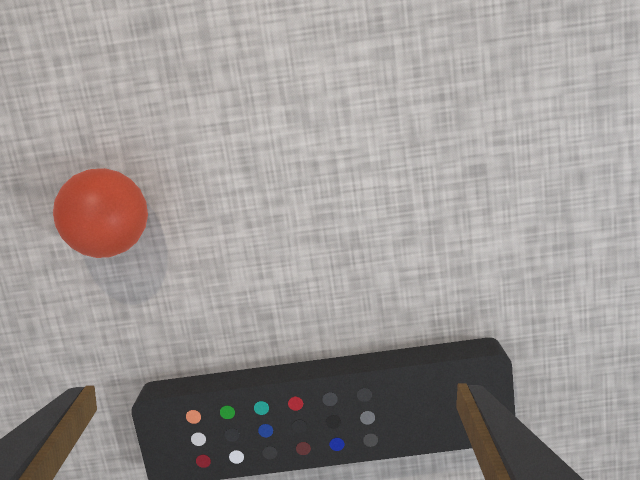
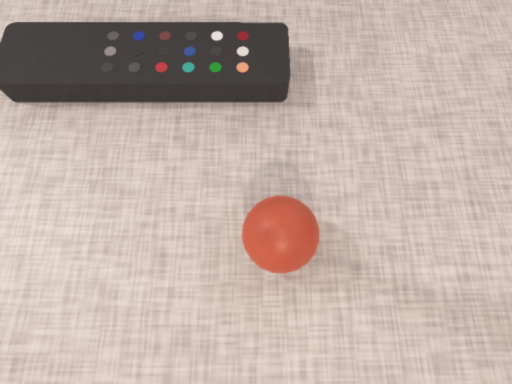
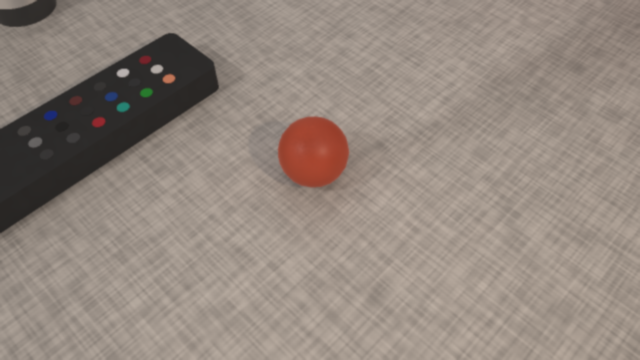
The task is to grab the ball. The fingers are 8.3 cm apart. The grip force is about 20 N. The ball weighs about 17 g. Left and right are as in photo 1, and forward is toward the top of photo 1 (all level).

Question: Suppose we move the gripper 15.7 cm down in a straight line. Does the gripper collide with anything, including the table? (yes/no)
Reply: yes
